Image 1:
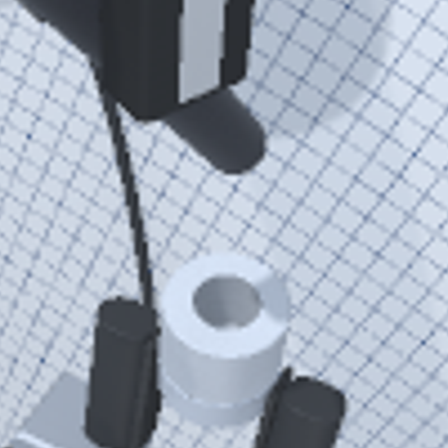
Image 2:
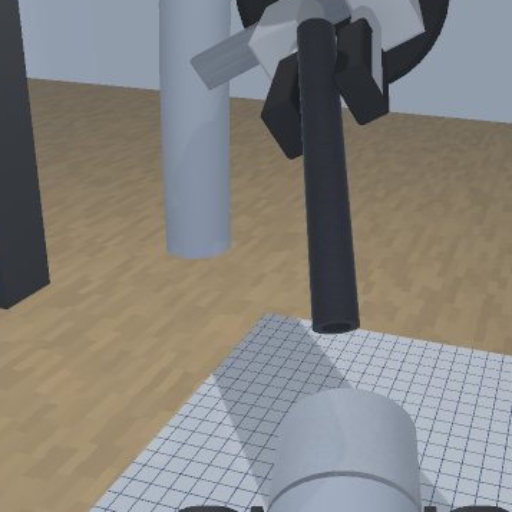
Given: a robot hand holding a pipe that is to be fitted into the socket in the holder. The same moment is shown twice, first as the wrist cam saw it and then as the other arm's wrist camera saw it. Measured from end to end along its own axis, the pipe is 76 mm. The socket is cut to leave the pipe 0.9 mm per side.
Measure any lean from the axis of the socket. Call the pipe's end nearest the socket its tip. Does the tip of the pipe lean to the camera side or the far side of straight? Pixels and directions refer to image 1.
It leans to the far side, by 30°.
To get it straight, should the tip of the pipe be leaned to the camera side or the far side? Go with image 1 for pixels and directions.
Lean it 30° to the camera side.
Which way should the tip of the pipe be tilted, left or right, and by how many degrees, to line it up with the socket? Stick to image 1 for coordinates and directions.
Left, 16 degrees
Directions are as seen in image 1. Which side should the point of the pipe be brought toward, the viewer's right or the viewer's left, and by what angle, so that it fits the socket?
The viewer's left, 16°
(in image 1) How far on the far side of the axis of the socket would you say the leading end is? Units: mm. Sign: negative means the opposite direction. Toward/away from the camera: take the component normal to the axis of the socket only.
6
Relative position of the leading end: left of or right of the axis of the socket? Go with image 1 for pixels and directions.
left
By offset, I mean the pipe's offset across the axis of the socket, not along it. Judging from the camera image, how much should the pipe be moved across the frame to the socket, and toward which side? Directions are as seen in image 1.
1 mm toward the right
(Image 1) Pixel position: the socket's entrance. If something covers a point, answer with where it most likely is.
(227, 302)
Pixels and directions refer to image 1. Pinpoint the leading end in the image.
(235, 144)
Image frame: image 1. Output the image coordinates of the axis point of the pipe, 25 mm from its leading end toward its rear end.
(186, 94)
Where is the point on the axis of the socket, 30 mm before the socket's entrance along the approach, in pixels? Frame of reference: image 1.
(241, 181)
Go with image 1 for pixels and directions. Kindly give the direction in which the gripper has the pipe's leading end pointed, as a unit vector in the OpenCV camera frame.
[0.34, 0.00, 0.94]
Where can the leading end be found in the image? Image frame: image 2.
(336, 327)
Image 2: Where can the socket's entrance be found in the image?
(347, 436)
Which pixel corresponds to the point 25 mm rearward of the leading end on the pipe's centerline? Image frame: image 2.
(328, 214)
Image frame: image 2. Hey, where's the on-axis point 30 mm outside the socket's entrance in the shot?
(352, 311)
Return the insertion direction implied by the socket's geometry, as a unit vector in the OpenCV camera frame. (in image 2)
[0.00, 0.47, -0.88]
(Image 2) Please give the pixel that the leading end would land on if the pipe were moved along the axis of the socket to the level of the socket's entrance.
(327, 459)
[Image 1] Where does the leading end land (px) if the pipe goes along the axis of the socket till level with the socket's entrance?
(222, 272)
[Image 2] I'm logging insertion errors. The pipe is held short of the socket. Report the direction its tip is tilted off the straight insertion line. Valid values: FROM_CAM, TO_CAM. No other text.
FROM_CAM
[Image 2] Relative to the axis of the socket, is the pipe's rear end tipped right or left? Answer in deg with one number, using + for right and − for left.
-7
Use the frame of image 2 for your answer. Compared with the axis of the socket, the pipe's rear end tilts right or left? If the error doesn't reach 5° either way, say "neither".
left
